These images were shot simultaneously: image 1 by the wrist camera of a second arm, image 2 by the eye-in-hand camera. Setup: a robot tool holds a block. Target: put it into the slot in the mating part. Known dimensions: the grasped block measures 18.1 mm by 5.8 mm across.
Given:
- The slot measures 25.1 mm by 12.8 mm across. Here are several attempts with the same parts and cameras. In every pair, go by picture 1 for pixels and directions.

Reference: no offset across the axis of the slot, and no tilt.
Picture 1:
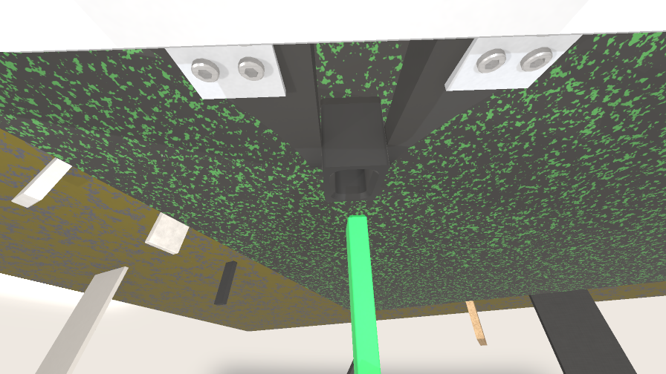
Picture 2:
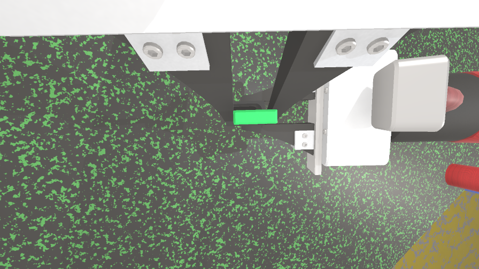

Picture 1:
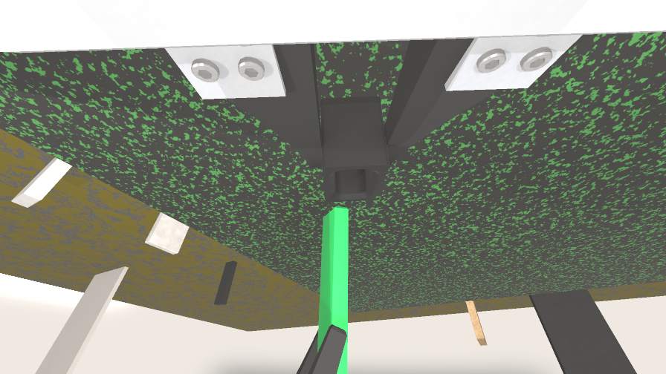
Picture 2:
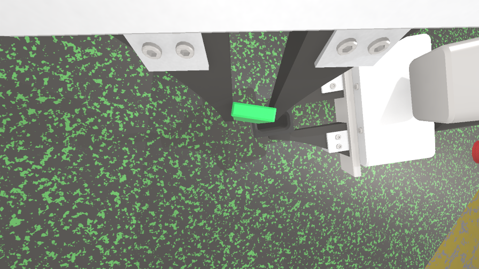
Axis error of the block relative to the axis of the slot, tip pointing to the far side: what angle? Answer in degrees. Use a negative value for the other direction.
-1

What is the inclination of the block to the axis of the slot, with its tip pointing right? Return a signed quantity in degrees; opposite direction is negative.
4

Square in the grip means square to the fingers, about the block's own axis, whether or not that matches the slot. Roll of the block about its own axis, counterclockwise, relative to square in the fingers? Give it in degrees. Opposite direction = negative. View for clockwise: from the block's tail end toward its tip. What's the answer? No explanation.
-10

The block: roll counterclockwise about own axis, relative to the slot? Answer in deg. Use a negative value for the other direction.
-18
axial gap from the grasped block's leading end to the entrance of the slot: 3.7 mm

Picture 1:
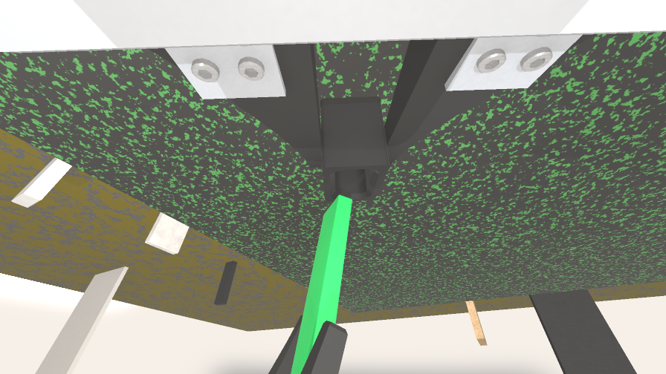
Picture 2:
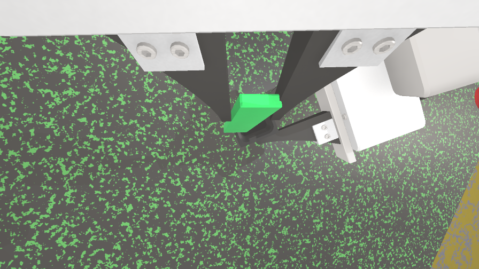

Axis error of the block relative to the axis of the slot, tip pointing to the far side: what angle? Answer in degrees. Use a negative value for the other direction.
16

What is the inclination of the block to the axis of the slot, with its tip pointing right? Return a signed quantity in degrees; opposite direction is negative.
10

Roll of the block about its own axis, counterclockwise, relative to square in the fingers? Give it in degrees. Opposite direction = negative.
1

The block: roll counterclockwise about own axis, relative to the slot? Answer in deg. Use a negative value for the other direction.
-21
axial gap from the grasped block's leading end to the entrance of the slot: 2.5 mm
